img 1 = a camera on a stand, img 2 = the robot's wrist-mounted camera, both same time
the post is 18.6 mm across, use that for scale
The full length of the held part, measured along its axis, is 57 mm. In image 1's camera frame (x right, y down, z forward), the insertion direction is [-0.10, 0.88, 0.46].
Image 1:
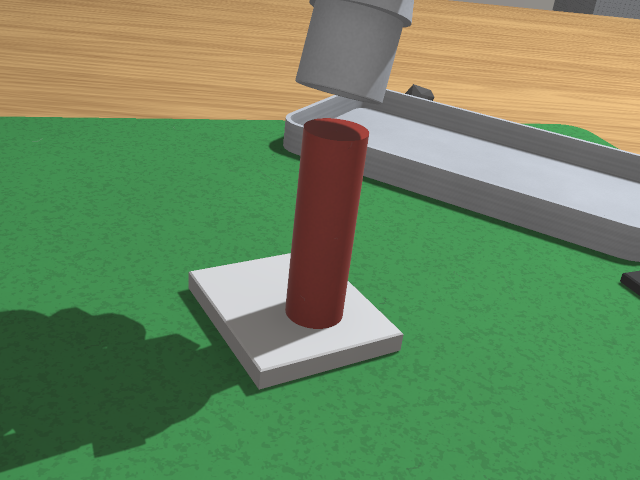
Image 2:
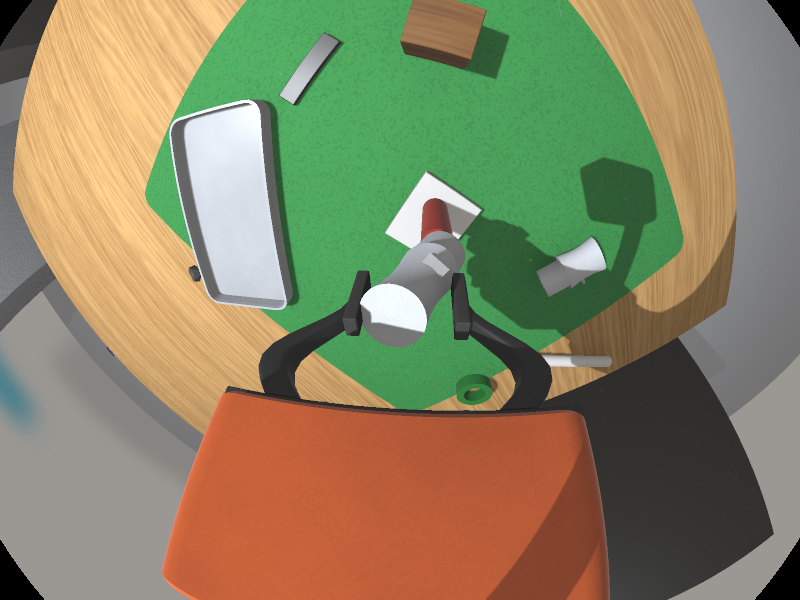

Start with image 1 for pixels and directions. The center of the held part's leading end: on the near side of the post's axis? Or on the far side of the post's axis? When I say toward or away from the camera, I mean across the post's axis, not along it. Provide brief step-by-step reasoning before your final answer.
Image 1: leading end at (338, 93), post at (336, 129)
Image 2: leading end at (442, 253), post at (437, 244)
Let g be the gap along the axis, d the offset away from image 1's camera, and s the offset to the right in image 1
s ≈ -0.7 mm
In image 1 it looks 9.7 mm out along the axis: 0.95 g + 0.33 d = 9.7
In image 2 it looks 2.4 mm across the axis (right is positive): -0.95 d - 0.32 s = 2.4
Solving: g = 11.0 mm, d = -2.3 mm
So: Near side

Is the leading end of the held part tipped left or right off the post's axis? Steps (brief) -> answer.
Leading end at (338, 93)
20 mm back along its center line: (357, 19)
If it were straight, that would be at (347, 17)
The difference has a component of 10.4 px right
At about 3.8 px/mm, that's 10.4 / 3.8 = 2.7 mm
Its tail end leans asin(2.7 / 20) = 8° that way, so its leading end points left
So: Left

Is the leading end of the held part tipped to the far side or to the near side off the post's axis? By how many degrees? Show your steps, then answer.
If it were straight, the held part would be seen about 74° from end-on
It's seen about 94° from end-on
Its tail end leans 94 - 74 = 20° to the far side, so its leading end points to the near side
So: 20° to the near side
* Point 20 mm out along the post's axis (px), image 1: (345, 58)
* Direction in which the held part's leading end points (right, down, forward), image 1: [-0.25, 0.96, 0.13]
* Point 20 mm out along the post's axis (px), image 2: (438, 261)
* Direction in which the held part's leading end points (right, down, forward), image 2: [0.44, -0.52, 0.73]
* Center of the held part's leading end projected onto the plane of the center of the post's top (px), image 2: (441, 244)
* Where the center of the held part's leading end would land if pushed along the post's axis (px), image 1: (333, 131)

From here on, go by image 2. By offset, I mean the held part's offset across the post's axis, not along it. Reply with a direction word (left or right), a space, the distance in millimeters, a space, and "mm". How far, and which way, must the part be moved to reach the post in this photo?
left 2.4 mm

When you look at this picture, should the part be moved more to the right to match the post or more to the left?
left
